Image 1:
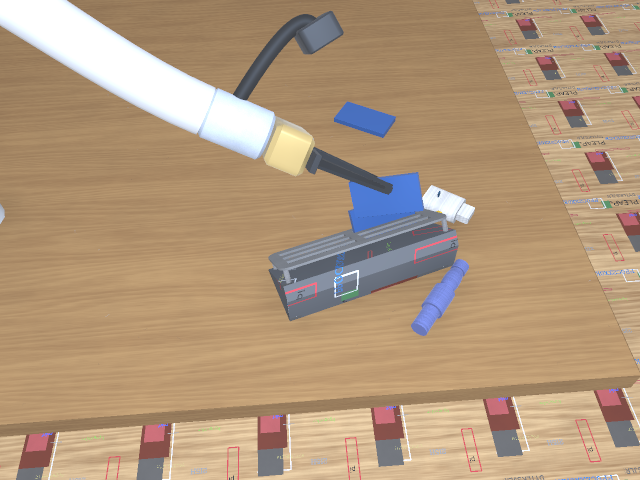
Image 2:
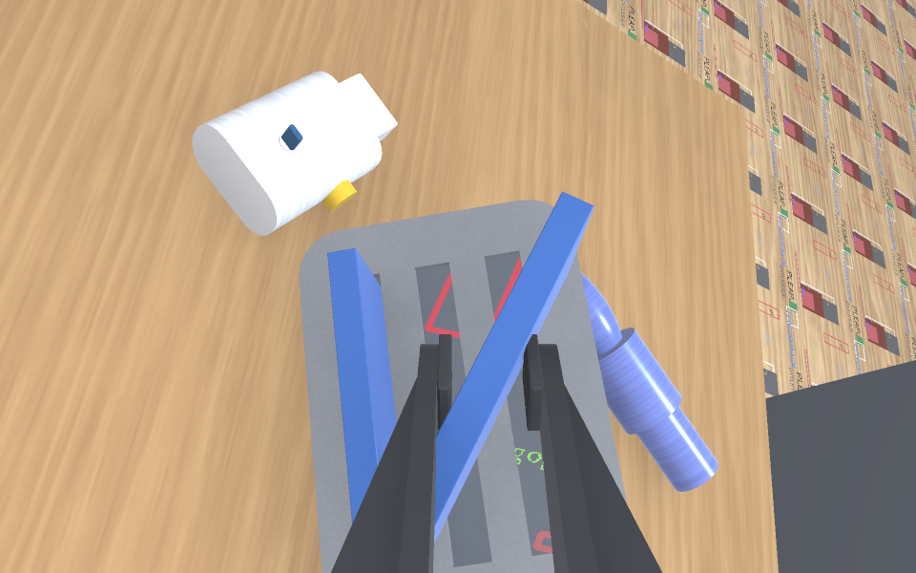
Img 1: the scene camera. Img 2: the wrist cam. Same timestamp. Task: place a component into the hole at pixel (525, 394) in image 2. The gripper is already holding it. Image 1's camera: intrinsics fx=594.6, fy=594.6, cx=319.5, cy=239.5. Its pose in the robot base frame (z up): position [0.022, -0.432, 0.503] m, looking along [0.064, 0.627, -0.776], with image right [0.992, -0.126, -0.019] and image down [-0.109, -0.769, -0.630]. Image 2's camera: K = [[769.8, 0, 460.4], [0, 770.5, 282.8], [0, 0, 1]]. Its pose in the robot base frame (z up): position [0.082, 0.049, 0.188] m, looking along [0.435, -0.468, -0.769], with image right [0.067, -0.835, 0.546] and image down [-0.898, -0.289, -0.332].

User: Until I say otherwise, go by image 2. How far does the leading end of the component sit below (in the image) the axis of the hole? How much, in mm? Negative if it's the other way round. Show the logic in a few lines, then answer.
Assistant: Leading end at (488, 400), hole at (525, 394)
Gap along the axis ≈ 14.1 mm
Pushed straight in, it lands at (492, 409)
Its miss has a component of 14.5 px down in the image
Scale that way ≈ 4.2 px/mm
Offset = 14.5 / 4.2 = 3.5 mm
So: 3.5
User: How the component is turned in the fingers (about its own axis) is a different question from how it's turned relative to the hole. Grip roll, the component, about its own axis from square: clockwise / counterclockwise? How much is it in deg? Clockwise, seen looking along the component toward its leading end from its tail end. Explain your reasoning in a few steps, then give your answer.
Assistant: Across its leading end, its midline runs from (475, 393) to (502, 406)
Square in the fingers, that would run from (473, 400) to (503, 400)
So it's rolled about 27° clockwise
So: 27° clockwise
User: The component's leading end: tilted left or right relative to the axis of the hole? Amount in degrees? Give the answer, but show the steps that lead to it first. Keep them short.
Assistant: Leading end at (488, 400)
30 mm back along its center line: (493, 371)
If it were straight, that would be at (479, 375)
The difference has a component of 14.4 px right
At about 5.43 px/mm, that's 14.4 / 5.43 = 2.7 mm
Its tail end leans asin(2.7 / 30) = 5° that way, so its leading end points left
So: 5° left
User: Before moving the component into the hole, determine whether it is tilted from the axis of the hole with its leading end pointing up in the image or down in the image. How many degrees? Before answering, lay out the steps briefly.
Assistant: Leading end at (488, 400)
30 mm back along its center line: (493, 371)
If it were straight, that would be at (479, 375)
The difference has a component of 3.6 px up in the image
At about 5.38 px/mm, that's 3.6 / 5.38 = 0.7 mm
Its tail end leans asin(0.7 / 30) = 1° that way, so its leading end points down in the image
So: 1° down
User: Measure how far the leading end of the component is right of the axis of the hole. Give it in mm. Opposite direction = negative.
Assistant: -8.0
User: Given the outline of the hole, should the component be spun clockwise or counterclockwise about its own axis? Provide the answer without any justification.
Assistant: counterclockwise
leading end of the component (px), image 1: (389, 213)
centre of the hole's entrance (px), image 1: (397, 227)
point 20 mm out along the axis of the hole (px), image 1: (393, 208)
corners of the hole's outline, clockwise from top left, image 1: (363, 237), (427, 216), (431, 217), (366, 238)
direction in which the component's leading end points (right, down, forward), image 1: [0.21, 0.93, 0.32]
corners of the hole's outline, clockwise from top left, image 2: (484, 256), (519, 250), (571, 550), (531, 556)
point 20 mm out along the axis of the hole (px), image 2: (524, 379)
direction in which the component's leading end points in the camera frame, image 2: [0.00, 0.32, 0.95]
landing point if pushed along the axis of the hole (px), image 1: (392, 226)
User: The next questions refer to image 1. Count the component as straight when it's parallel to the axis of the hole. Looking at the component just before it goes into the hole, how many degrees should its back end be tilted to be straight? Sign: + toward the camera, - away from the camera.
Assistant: -5°
